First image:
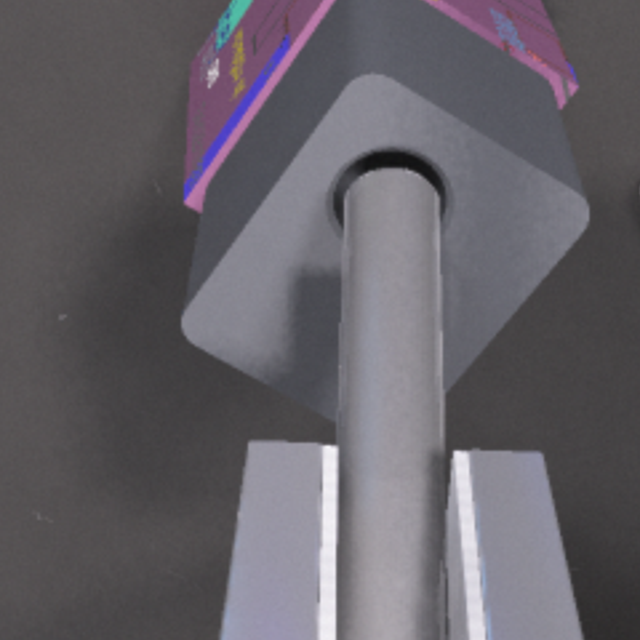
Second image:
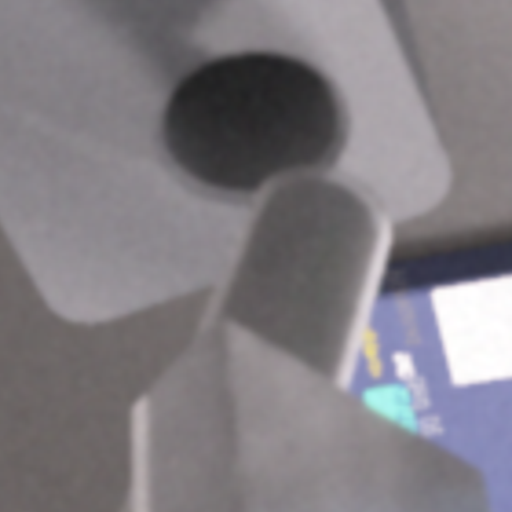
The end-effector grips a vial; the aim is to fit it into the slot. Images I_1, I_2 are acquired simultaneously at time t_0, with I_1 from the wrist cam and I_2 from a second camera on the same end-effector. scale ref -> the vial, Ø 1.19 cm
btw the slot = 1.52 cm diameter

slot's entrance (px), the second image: [251, 129]
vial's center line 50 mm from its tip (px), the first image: [390, 554]

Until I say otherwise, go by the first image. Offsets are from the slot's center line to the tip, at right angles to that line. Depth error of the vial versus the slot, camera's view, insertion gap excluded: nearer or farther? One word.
nearer

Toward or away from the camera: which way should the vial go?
Away from the camera
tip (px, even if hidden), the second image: [320, 223]

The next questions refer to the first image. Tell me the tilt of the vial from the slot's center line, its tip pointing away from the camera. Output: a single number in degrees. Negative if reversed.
-21.0

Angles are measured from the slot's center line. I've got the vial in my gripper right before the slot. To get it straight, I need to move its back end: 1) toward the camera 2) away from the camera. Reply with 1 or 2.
1
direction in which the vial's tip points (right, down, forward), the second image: [0.27, -0.37, 0.89]
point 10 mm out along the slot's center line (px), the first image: [391, 241]
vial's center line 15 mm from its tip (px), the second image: [289, 309]
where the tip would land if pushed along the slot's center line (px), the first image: [389, 165]
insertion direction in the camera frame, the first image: [0.05, -0.47, 0.88]
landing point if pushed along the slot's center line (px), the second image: [307, 156]
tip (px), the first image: [391, 196]

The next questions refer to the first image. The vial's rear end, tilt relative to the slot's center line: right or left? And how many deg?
left, 2.4°

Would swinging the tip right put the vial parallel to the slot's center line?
no
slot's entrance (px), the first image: [389, 204]

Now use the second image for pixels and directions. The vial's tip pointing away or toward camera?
away

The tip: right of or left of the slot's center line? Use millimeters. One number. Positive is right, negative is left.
4

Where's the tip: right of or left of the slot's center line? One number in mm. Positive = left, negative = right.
-4
